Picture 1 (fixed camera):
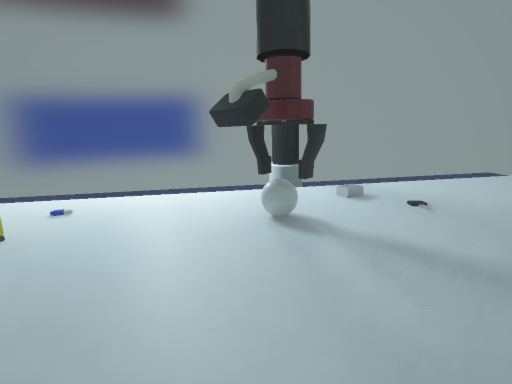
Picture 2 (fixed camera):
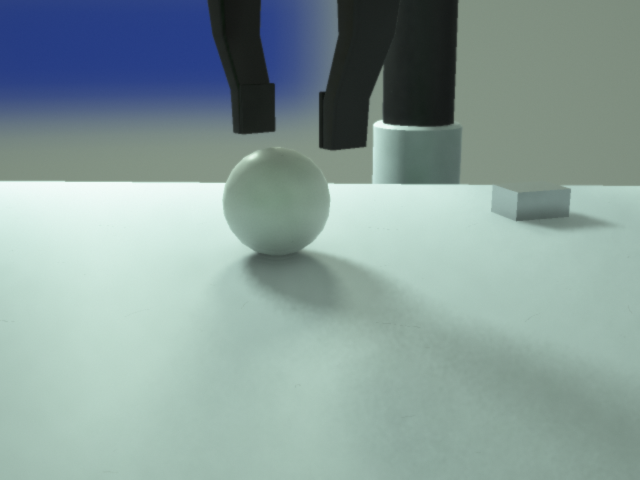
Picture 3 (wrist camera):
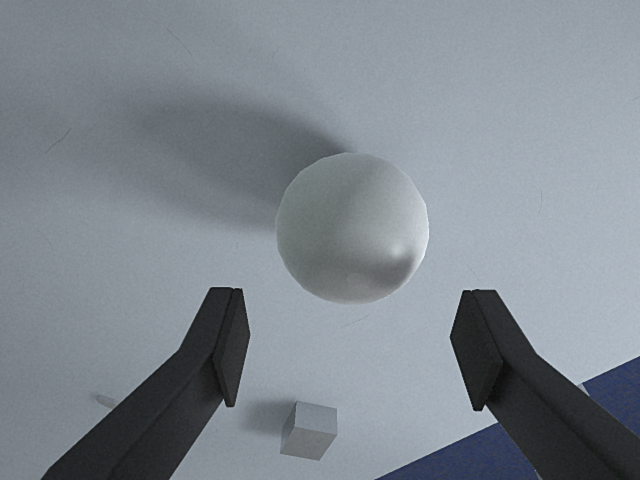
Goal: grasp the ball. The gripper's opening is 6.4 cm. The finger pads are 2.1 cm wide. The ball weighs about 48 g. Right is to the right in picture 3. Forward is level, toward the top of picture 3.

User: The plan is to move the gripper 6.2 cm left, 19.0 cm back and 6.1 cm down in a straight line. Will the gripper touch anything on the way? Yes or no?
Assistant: Yes
